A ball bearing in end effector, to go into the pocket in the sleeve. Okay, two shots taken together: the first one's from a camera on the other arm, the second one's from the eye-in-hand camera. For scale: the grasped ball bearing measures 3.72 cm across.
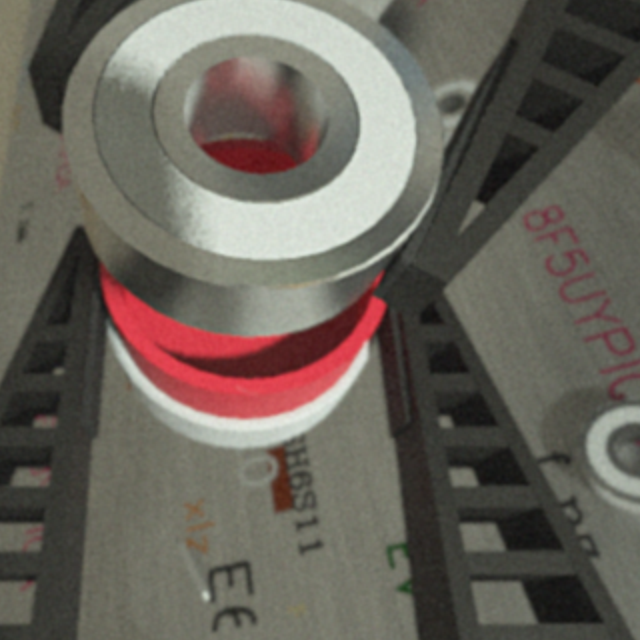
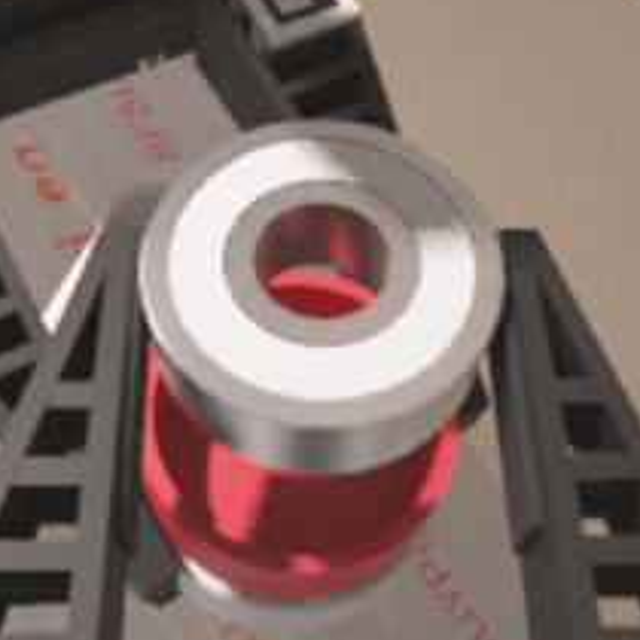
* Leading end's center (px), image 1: (242, 183)
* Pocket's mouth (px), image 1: (245, 253)
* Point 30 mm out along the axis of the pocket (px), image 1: (260, 114)
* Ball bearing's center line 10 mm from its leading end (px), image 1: (253, 129)
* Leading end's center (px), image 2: (317, 317)
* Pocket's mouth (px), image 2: (298, 409)
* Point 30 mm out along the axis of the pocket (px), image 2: (326, 295)
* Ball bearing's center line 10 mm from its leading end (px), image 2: (321, 271)
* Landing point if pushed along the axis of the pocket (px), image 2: (300, 392)
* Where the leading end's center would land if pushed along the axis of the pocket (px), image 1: (236, 266)
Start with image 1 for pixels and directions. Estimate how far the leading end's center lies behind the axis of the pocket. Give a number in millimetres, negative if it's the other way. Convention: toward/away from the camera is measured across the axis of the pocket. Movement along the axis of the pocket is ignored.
-2
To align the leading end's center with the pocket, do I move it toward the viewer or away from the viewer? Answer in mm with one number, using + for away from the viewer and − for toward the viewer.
2
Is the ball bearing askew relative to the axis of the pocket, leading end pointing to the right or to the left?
Left
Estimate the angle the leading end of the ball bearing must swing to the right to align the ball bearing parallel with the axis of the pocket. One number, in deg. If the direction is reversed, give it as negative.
4
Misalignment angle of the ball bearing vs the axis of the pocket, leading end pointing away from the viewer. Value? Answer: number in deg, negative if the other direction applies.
2
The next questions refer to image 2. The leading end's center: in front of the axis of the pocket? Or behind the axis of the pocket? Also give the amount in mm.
2 mm behind
